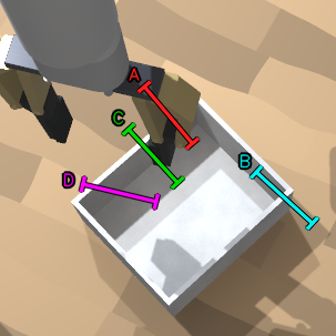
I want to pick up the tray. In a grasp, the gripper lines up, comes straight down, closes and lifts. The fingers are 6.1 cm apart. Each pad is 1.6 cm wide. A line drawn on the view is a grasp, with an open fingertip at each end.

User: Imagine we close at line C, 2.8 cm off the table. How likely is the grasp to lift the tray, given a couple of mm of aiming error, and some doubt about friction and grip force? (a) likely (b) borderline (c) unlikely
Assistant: a
